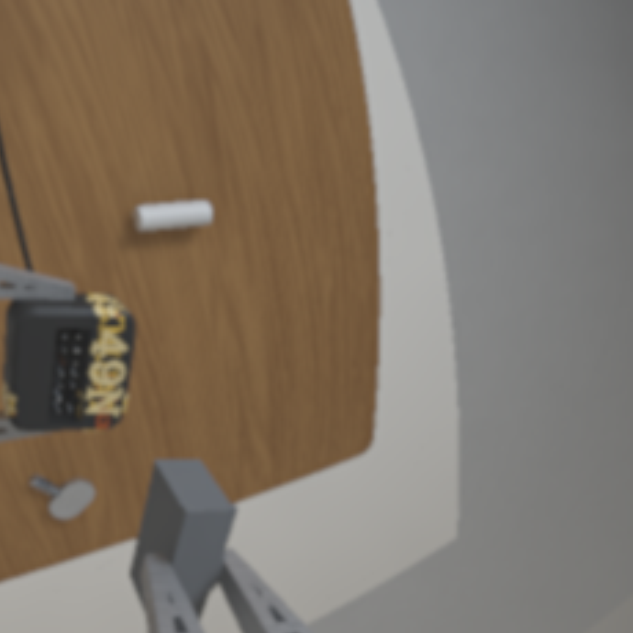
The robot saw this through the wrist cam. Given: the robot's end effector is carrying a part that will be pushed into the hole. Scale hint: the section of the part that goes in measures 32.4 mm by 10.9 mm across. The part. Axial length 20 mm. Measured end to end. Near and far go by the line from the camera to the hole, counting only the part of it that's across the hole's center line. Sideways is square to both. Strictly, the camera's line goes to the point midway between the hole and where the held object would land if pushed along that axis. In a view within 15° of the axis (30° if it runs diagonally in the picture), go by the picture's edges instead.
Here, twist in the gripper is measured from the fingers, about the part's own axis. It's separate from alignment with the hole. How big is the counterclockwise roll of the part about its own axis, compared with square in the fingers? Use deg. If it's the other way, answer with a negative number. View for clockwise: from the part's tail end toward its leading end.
0.0
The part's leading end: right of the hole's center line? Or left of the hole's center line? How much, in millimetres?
3.8 mm right
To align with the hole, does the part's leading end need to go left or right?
left
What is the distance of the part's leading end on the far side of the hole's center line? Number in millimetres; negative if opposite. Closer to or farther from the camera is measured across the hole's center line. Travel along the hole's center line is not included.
6.2
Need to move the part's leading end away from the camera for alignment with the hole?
no
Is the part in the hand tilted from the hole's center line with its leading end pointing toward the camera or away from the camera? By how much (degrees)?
0.0 degrees
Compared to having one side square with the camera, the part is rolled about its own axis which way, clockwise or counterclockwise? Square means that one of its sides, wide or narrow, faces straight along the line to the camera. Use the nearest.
clockwise
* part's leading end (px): (162, 518)
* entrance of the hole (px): (69, 377)
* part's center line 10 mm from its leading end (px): (177, 546)
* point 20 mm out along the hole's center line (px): (85, 407)
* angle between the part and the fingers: 0.0 degrees
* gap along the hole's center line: 68.9 mm
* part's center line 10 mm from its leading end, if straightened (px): (177, 546)
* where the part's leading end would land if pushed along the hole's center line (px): (88, 386)
